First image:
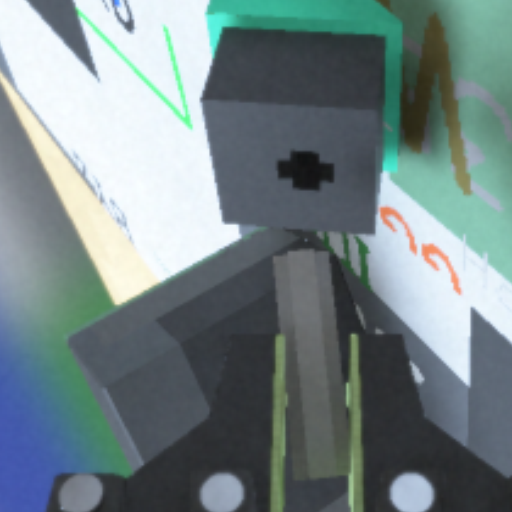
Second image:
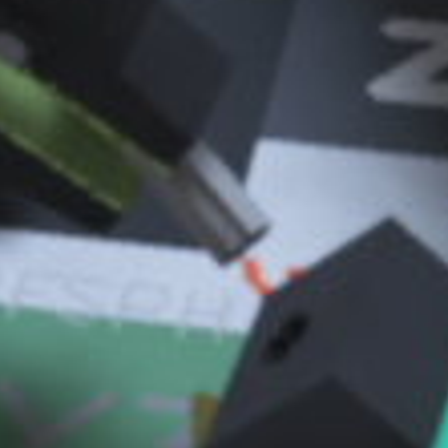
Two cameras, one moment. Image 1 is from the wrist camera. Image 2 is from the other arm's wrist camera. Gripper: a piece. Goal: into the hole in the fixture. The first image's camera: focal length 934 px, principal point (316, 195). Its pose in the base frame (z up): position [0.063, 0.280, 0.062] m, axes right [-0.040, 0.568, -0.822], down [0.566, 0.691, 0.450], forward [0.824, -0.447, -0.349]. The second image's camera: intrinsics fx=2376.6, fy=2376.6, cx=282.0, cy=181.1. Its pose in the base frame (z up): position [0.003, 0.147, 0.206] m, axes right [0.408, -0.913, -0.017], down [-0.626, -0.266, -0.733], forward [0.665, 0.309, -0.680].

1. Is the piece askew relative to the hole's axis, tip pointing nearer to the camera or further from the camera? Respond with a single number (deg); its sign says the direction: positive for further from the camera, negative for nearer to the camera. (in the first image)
-24

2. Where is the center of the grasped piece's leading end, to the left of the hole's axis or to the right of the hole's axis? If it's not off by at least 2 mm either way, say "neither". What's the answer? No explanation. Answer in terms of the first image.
neither

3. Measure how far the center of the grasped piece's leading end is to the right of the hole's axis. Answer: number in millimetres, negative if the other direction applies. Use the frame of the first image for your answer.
+1.4

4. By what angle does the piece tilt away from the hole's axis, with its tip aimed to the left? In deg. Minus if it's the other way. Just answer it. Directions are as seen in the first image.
+16

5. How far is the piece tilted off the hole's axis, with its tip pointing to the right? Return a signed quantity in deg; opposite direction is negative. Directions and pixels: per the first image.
-16

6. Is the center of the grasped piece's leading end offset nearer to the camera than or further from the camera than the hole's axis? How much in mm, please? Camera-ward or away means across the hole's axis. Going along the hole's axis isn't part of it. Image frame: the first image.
Further, 7.5 mm

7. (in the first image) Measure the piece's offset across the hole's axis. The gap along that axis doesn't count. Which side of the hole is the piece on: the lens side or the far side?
the far side

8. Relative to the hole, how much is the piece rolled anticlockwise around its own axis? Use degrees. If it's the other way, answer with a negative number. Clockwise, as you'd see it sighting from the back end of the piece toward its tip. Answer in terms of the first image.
-2

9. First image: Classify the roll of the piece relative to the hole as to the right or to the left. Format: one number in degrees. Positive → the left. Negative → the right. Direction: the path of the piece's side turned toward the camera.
-2
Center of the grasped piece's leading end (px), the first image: (300, 256)
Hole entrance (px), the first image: (305, 171)
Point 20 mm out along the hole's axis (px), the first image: (282, 294)
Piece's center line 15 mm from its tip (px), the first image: (312, 369)
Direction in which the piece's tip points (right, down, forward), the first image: [-0.10, -0.96, 0.27]
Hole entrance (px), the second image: (284, 340)
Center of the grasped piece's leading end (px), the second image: (247, 245)
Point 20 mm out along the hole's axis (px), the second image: (147, 226)
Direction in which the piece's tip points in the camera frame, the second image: [0.65, 0.74, -0.17]
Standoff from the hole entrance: 8.4 mm
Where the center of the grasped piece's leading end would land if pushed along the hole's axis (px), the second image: (302, 292)
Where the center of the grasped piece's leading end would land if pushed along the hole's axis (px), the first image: (309, 208)

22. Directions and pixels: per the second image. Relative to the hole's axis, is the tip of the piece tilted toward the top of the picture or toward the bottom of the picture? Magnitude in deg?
Down, 9 degrees

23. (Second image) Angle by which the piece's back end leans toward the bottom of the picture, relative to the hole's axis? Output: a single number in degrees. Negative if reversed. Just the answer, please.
-9
